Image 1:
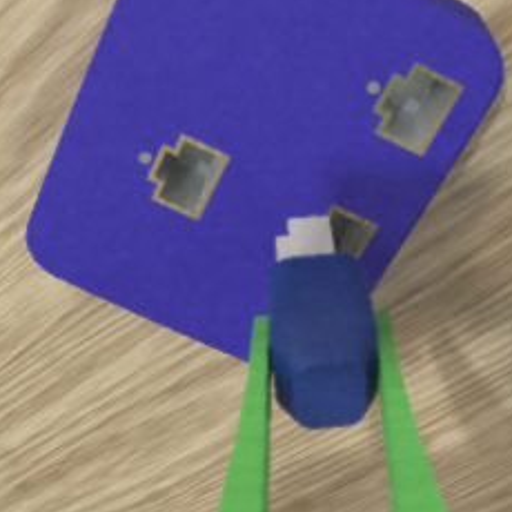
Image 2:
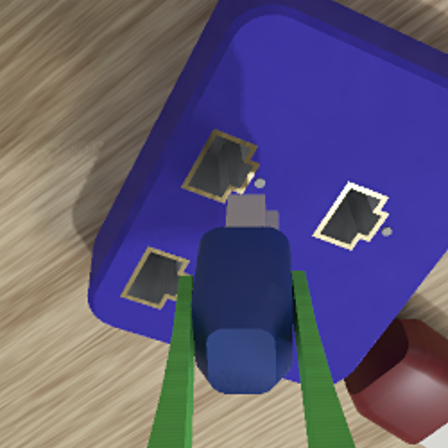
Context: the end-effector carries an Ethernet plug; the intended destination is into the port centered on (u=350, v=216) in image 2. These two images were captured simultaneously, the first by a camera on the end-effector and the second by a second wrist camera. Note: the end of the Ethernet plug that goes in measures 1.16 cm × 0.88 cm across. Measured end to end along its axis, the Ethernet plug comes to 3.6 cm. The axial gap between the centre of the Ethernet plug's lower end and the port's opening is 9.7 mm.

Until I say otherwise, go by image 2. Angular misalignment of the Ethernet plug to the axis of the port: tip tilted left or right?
Right
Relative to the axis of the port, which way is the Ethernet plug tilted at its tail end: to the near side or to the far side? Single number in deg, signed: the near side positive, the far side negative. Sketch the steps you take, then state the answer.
Tip at (247, 221)
30 mm back along its center line: (242, 334)
If it were straight, that would be at (266, 344)
The difference has a component of 13.7 px to the near side
At about 4.95 px/mm, that's 13.7 / 4.95 = 2.8 mm
Its tail end leans asin(2.8 / 30) = 5° that way, so its tip points to the far side
Answer: 5
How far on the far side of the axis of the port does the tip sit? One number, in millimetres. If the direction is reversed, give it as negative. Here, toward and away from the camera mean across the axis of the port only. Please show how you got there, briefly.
Image 2: tip at (247, 221), port at (350, 216)
Image 1: tip at (309, 245), port at (190, 178)
Let g be the gap along the axis, d the offset away from image 2's camera, and s the offset to the right in image 2
s ≈ -18.9 mm
In image 2 it looks -4.8 mm out along the axis: 0.63 g + 0.78 d + 0.07 s = -4.8
In image 1 it looks 3.6 mm out along the axis: 0.47 g - 0.72 d + 0.51 s = 3.6
Solving: g = 9.5 mm, d = -12.2 mm
Answer: -12.2
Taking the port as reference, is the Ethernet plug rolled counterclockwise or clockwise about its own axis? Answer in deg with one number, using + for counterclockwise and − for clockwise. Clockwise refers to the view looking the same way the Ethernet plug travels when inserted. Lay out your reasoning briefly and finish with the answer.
Across its tip, its midline runs from (223, 221) to (272, 221)
Matched to the port, that would run from (226, 211) to (269, 231)
So it's rolled about 29° counterclockwise
Answer: 29
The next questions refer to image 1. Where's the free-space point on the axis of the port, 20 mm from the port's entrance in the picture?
(168, 235)
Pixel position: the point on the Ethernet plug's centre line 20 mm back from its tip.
(319, 322)
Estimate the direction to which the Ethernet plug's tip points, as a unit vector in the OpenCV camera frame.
[-0.08, -0.48, 0.87]
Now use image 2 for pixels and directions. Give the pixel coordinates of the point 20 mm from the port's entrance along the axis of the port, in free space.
(373, 285)
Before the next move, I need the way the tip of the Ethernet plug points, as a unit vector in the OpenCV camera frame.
[0.04, -0.44, 0.89]
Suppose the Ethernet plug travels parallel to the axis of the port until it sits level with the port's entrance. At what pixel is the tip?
(243, 190)
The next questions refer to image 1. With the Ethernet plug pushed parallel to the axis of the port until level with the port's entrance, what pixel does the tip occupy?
(311, 217)
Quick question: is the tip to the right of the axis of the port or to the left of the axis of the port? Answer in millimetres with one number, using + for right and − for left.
22.3
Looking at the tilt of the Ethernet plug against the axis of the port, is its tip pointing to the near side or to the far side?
Near side
